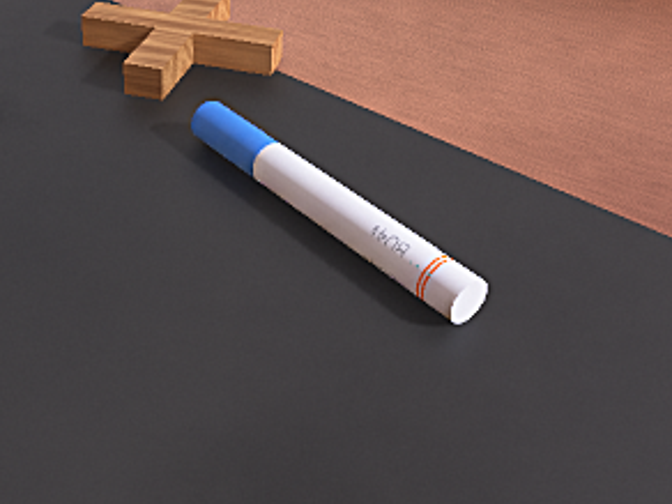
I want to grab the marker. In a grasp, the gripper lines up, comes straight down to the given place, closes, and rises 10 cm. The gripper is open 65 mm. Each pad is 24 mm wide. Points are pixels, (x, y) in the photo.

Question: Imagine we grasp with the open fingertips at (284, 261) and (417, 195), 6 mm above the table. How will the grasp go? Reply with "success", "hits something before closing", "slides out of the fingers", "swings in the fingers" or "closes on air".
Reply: success
